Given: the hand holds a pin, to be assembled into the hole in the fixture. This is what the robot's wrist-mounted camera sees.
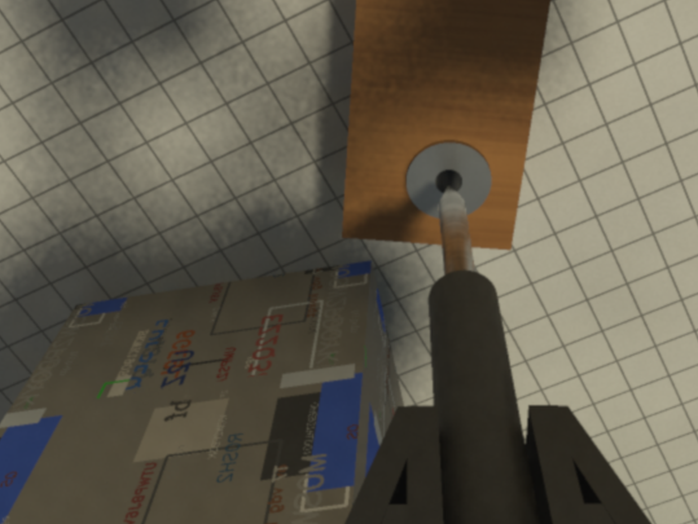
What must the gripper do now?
It's lined up and straight, so push it straight in.
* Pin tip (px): [449, 187]
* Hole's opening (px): [448, 181]
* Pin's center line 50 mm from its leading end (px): [471, 372]
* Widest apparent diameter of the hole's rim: 28 px
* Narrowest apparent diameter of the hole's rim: 24 px
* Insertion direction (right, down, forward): [-0.01, -0.41, 0.91]
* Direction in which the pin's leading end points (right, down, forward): [-0.02, -0.42, 0.91]
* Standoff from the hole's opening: 2.3 mm
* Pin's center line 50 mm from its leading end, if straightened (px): [468, 369]
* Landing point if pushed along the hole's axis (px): [449, 181]
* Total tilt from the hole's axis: 1 deg
